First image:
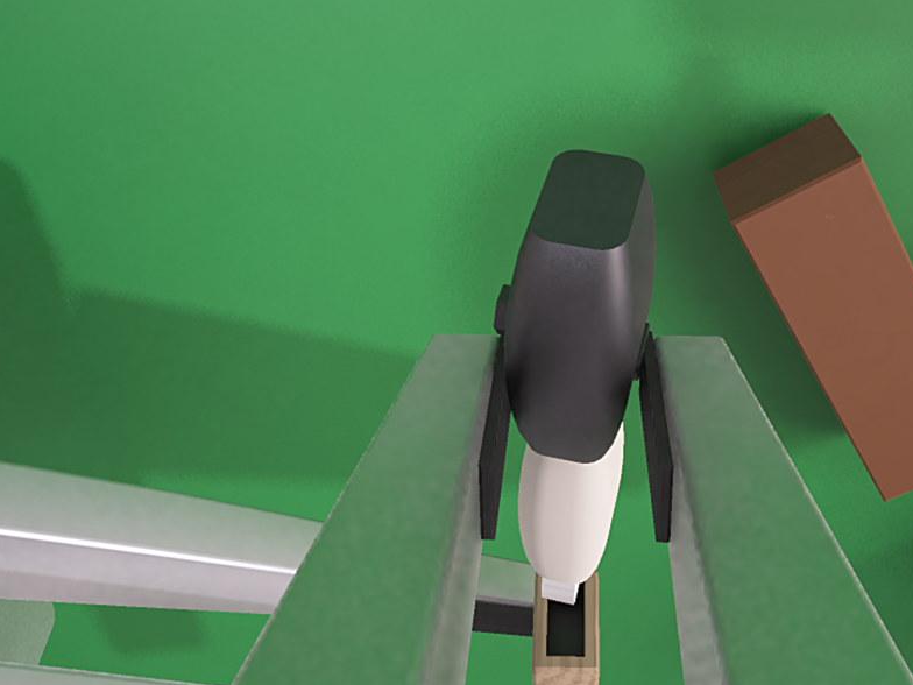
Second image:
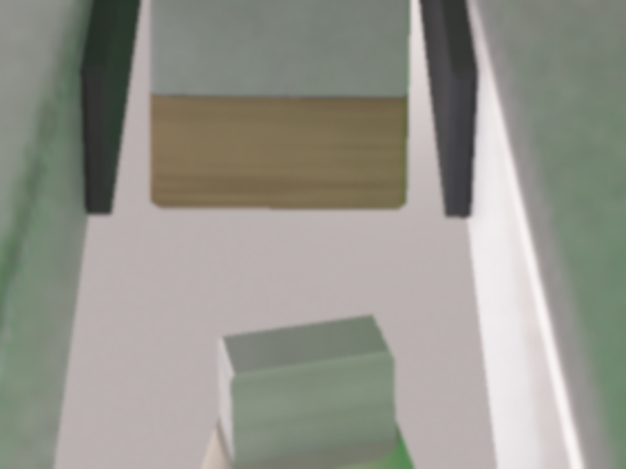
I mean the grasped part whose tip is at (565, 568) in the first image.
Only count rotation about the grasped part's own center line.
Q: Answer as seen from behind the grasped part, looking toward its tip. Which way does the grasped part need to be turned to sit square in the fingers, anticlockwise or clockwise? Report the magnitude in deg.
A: Anticlockwise, 11.9°
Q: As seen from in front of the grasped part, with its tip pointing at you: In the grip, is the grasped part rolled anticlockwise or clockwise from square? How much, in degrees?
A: Anticlockwise, 11.9°
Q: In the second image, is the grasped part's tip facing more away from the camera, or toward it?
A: Toward
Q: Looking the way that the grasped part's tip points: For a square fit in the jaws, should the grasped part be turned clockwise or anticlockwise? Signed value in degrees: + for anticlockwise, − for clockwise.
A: 11.9
